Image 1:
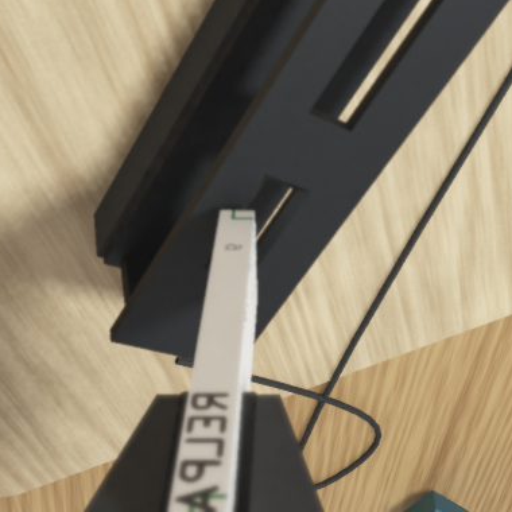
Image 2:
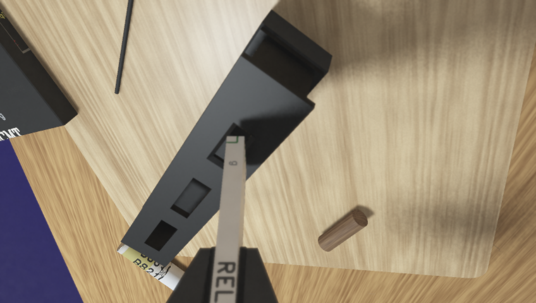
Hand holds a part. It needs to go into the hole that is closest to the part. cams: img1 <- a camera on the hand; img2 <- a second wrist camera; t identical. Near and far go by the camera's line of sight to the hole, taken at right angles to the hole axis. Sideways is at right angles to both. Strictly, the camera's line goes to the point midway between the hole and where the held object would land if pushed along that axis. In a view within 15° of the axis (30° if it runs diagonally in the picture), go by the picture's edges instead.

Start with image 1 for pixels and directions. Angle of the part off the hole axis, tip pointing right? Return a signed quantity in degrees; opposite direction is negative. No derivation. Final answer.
+12

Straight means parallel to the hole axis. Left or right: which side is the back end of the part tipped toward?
Left

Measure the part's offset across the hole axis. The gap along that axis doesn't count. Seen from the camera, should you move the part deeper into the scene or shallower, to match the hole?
Shallower

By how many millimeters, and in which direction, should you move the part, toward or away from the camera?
1.1 mm toward the camera

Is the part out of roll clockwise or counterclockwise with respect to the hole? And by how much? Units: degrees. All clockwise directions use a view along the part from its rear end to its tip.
31° counterclockwise

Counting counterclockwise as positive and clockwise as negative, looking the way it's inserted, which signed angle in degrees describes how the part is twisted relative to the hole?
31°

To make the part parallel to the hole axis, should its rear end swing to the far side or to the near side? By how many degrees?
12° to the far side

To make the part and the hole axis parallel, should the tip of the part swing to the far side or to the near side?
Near side
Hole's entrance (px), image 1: (256, 229)
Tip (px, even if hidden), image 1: (239, 253)
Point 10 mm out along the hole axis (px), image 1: (266, 259)
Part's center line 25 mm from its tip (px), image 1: (230, 326)
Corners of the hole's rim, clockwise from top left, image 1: (268, 184), (298, 195), (245, 271), (215, 263)
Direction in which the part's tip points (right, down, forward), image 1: [-0.01, -0.47, 0.88]
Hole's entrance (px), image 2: (230, 148)
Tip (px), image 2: (237, 153)
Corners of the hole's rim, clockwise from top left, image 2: (235, 127), (250, 138), (225, 167), (211, 158)
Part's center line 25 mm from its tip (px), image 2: (233, 201)
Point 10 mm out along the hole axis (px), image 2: (222, 162)
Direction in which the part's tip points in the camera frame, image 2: [0.00, -0.75, 0.67]
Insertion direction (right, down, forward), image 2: [0.24, -0.61, 0.75]
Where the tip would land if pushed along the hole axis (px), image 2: (240, 146)
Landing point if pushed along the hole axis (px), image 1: (235, 240)

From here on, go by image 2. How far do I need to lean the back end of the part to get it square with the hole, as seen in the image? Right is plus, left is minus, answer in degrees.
-17°

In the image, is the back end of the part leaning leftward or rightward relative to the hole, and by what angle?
Rightward, 17°
